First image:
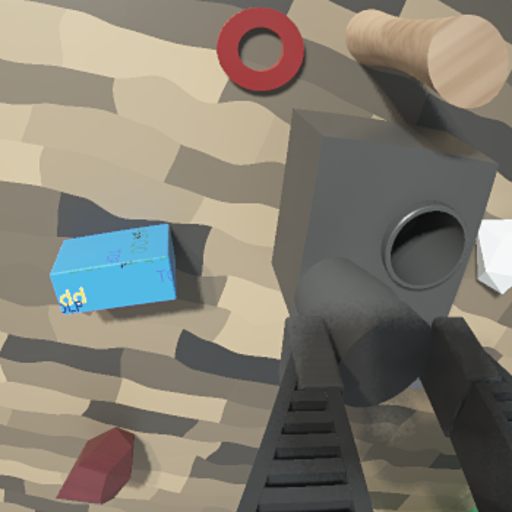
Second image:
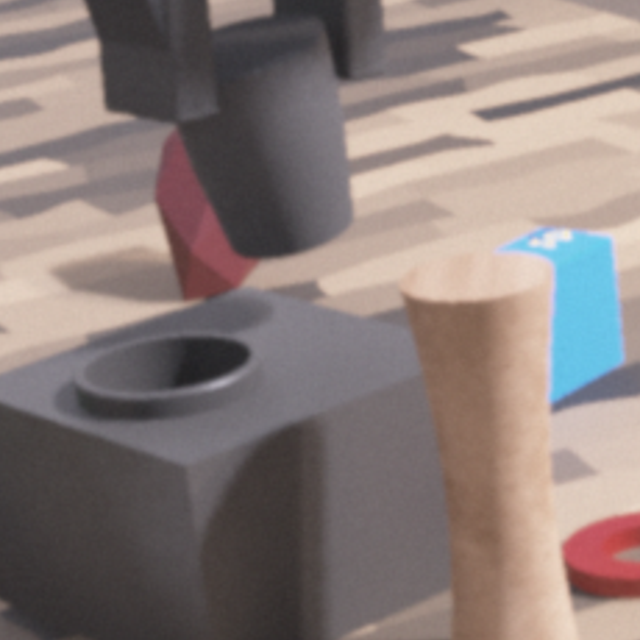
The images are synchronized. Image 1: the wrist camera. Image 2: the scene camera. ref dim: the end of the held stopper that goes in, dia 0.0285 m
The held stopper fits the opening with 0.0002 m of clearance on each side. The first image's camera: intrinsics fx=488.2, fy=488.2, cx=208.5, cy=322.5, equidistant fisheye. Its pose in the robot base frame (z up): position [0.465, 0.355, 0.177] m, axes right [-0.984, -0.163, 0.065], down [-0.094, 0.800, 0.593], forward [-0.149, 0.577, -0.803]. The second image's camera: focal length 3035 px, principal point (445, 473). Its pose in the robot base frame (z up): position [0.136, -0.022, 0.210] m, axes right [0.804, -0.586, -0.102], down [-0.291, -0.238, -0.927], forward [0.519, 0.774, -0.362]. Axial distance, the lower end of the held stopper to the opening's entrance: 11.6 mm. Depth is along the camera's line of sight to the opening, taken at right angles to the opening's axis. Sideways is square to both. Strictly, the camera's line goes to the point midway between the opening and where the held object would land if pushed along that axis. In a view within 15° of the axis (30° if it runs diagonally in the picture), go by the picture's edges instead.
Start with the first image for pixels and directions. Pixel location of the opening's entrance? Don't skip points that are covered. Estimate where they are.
(428, 249)
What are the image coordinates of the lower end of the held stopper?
(328, 290)
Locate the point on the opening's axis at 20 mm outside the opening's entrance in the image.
(455, 280)
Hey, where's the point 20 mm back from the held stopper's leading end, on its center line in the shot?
(358, 329)
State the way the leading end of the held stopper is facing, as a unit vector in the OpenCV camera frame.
[-0.24, -0.59, 0.77]
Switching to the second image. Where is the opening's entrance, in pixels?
(167, 363)
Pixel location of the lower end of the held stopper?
(292, 230)
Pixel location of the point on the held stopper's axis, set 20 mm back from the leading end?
(263, 128)
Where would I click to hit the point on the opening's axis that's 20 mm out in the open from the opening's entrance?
(151, 251)
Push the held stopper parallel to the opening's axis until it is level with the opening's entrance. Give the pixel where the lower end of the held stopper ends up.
(300, 291)
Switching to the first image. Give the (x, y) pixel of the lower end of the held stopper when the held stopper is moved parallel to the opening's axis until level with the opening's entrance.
(319, 270)
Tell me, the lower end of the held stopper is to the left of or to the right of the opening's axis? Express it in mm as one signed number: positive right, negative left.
-34
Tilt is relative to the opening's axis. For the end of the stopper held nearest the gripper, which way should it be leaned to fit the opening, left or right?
left
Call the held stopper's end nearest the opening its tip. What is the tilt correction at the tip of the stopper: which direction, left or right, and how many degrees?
Right, 7°
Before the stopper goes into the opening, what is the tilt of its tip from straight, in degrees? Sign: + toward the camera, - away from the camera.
+7°
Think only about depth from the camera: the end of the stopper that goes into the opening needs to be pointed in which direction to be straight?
Away from the camera
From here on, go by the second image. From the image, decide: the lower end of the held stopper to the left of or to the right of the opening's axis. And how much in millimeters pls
25 mm right
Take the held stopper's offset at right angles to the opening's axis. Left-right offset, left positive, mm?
-25 mm
